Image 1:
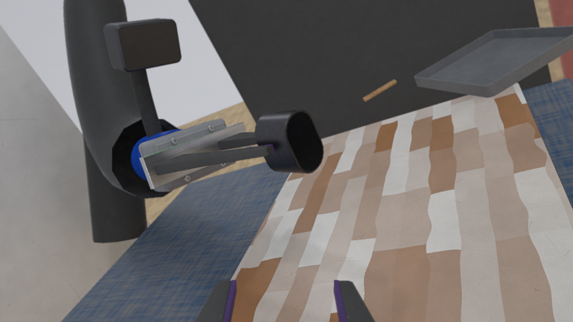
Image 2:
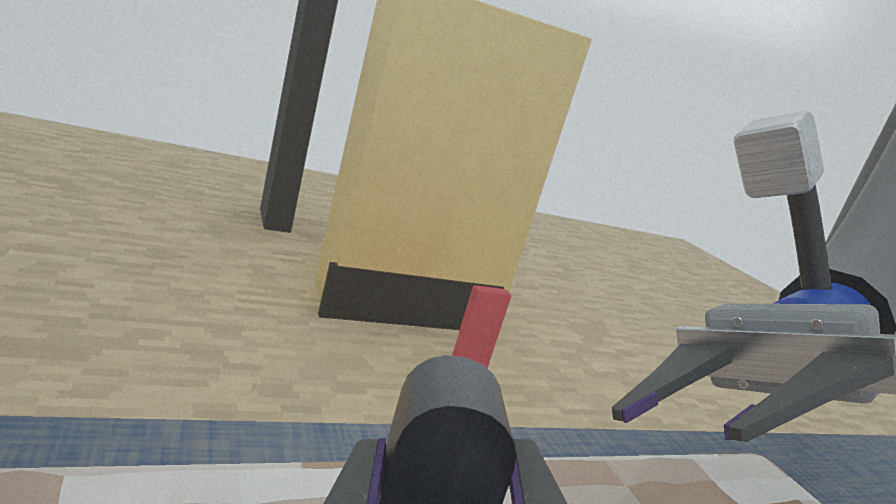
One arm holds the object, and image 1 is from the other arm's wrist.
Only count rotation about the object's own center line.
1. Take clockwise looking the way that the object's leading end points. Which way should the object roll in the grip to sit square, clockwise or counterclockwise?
Counterclockwise
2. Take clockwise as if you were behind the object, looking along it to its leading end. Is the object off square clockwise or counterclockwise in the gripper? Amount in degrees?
Clockwise, 15 degrees
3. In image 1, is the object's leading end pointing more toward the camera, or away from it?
Toward
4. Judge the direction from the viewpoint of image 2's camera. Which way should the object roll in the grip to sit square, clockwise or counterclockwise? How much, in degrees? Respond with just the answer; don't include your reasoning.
Counterclockwise, 15 degrees
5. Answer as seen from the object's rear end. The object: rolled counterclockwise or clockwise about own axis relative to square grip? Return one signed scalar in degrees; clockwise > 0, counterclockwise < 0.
15
